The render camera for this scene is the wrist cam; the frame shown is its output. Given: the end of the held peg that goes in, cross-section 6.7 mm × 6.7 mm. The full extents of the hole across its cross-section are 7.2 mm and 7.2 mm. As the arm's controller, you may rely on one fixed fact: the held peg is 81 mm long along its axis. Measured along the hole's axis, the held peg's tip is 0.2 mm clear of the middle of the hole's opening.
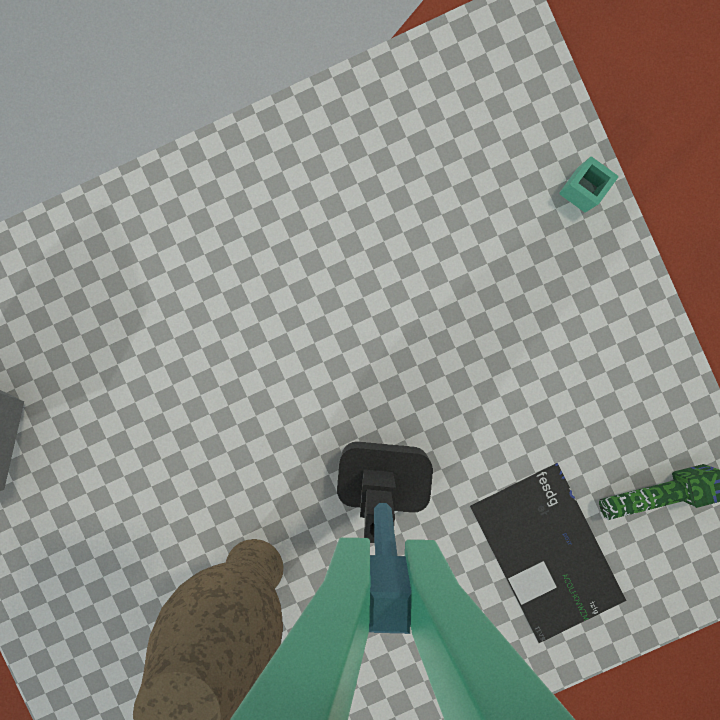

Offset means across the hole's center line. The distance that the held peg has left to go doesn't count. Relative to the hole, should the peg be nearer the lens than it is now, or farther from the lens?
Farther
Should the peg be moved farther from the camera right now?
Yes
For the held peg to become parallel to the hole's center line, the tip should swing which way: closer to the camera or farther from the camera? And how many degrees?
farther, 1°
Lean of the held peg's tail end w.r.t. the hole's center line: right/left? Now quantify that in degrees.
0°
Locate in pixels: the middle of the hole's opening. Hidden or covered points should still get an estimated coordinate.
(379, 529)
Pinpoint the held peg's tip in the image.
(382, 511)
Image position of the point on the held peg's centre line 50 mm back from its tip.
(386, 563)
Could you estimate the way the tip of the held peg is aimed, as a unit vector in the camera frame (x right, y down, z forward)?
[0.01, -0.04, 1.00]
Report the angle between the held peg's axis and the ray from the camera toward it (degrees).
17°
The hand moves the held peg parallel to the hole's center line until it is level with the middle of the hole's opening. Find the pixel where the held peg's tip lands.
(382, 511)
